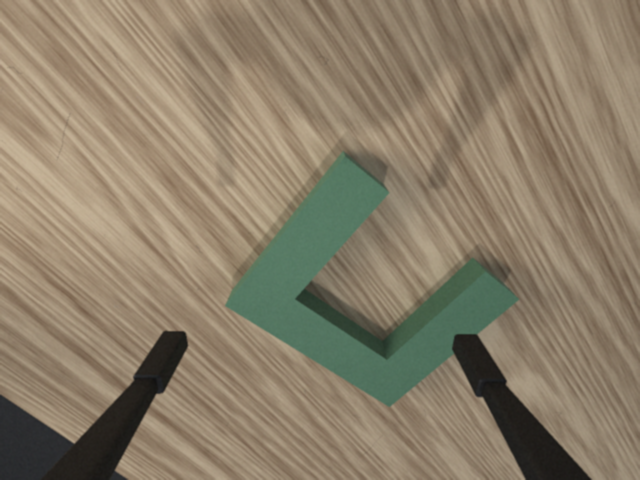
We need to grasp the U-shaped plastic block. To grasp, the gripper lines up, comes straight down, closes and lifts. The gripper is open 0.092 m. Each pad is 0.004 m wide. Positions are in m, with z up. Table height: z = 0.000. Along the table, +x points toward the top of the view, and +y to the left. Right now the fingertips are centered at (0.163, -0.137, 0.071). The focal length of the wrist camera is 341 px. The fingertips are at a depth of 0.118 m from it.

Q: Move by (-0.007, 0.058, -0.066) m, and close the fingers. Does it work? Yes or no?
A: No

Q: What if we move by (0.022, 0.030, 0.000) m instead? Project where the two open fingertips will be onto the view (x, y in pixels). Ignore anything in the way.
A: (84, 284) and (368, 287)

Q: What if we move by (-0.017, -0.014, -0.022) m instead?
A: (246, 337) and (461, 339)
